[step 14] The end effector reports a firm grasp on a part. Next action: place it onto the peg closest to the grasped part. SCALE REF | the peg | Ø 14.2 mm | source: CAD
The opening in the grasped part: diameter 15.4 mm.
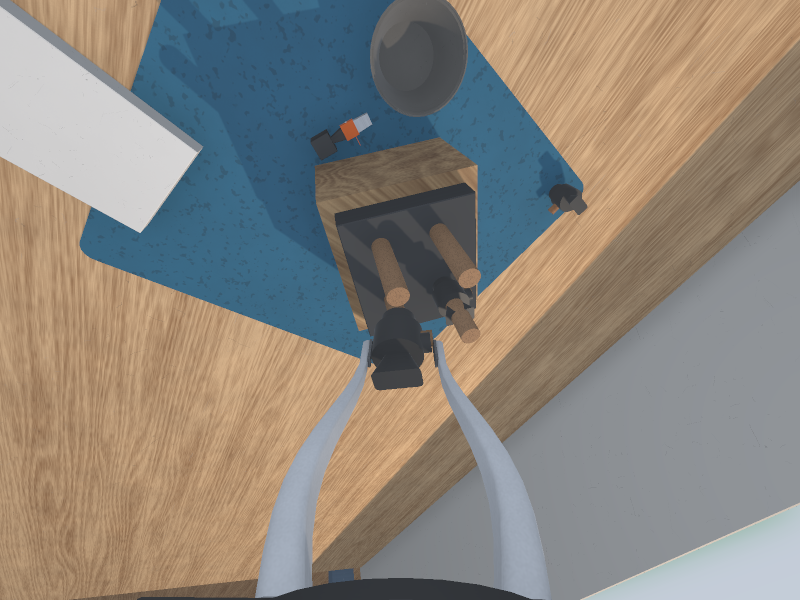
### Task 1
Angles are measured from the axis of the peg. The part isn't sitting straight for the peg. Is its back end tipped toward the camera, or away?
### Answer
Toward
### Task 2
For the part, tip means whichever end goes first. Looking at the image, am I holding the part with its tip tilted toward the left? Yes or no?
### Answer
No
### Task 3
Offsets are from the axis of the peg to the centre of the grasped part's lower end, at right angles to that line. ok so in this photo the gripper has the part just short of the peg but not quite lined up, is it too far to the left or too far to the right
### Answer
too far to the left
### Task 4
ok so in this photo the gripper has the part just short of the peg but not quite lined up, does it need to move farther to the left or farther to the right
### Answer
farther to the right
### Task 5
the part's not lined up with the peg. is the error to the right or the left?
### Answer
to the left
